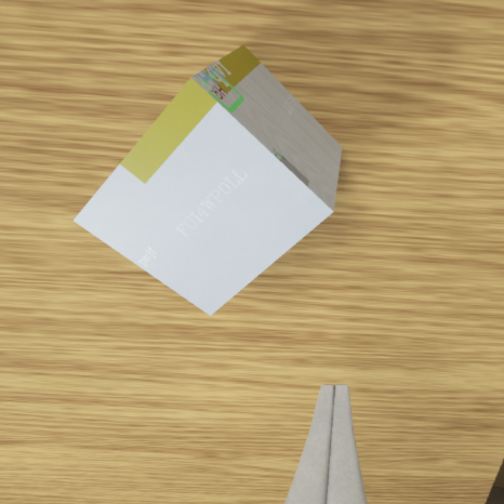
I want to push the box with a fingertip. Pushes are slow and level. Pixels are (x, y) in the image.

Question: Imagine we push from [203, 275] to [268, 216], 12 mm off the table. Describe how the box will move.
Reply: It slides, and turns counterclockwise by about 30° (seen from above).
